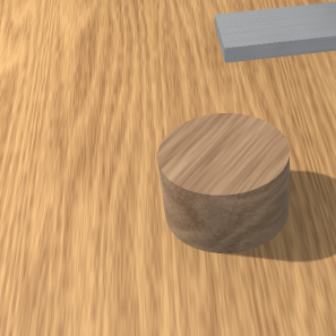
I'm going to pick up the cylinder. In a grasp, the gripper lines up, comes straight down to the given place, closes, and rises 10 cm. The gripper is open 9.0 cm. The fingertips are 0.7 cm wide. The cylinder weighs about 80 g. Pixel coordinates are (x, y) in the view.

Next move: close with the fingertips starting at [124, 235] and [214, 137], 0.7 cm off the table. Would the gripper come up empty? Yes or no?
Yes
